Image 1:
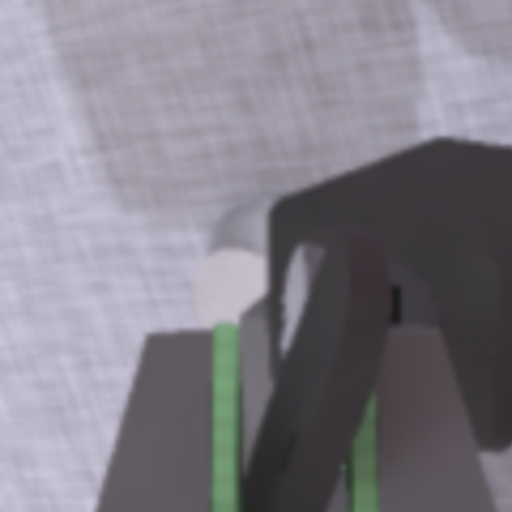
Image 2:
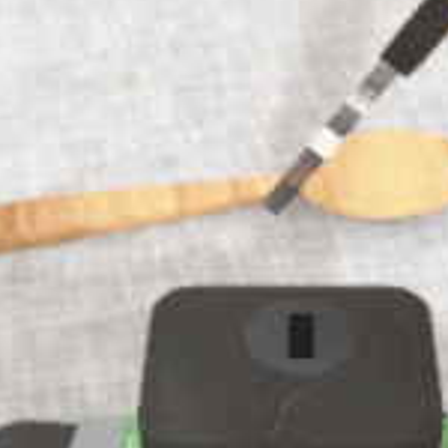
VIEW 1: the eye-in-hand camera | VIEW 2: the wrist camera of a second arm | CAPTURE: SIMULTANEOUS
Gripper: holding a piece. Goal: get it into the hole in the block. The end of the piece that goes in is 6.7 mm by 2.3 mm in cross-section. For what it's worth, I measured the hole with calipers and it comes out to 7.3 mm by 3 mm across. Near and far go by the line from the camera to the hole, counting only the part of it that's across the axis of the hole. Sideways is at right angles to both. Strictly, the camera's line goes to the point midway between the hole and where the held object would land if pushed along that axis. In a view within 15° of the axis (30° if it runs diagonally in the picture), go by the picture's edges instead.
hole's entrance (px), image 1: [389, 316]
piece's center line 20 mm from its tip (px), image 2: [380, 76]
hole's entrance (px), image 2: [301, 336]

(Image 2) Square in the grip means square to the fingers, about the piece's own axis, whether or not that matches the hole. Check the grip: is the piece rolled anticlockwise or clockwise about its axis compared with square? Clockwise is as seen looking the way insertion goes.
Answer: clockwise

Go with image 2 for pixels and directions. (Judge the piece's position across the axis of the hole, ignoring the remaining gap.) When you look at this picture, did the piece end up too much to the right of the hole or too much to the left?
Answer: left

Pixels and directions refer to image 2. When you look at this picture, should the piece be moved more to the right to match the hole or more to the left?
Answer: right
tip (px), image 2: [271, 206]
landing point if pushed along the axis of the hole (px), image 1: [363, 237]

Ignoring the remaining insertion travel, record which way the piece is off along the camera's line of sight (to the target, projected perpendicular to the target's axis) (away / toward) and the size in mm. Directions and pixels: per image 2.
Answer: Away, 8.3 mm

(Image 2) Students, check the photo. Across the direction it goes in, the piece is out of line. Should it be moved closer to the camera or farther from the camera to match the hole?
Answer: Closer
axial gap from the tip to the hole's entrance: 11.7 mm
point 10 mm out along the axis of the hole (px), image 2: [301, 265]
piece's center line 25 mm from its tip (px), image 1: [305, 355]
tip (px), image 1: [302, 265]
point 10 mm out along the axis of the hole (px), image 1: [339, 344]
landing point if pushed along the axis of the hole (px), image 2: [272, 288]

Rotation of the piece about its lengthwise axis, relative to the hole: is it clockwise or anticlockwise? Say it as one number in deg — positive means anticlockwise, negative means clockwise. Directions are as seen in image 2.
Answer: -20
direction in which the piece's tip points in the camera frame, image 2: [-0.56, 0.57, 0.60]
